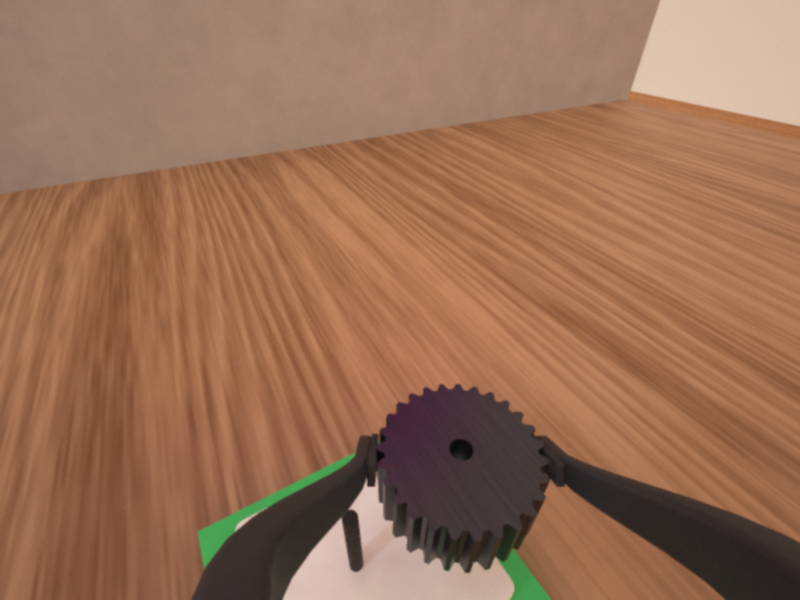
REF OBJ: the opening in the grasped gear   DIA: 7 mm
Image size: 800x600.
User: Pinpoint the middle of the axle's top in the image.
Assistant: (350, 518)

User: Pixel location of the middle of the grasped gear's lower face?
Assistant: (454, 485)

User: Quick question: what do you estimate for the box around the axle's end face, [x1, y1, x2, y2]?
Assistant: [341, 509, 358, 526]

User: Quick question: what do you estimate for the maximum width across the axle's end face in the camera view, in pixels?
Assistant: 18

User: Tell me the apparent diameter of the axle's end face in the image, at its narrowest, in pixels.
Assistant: 16

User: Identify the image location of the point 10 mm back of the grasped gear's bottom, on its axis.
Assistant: (457, 468)

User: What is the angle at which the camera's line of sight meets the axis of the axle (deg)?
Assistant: 24

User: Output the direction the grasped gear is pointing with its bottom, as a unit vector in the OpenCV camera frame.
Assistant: [-0.01, 0.79, 0.61]

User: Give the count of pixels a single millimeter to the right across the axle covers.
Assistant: 3.3

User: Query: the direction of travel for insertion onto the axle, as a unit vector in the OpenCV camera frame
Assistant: [0.00, 0.79, 0.61]

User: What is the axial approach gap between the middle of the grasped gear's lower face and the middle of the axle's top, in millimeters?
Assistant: 2.7

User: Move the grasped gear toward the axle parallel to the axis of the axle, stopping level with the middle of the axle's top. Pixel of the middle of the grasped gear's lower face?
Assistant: (453, 489)

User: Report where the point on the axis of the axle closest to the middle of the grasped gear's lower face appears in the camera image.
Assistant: (349, 513)

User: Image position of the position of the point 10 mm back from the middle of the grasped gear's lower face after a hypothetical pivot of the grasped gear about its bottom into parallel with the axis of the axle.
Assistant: (457, 468)

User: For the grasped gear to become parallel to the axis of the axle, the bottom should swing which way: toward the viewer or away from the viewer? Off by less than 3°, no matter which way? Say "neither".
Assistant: neither

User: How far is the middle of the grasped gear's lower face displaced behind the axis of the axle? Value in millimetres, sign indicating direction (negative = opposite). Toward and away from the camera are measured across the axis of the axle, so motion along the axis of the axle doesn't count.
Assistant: 10.6

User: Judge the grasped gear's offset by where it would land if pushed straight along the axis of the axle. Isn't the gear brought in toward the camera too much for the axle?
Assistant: No
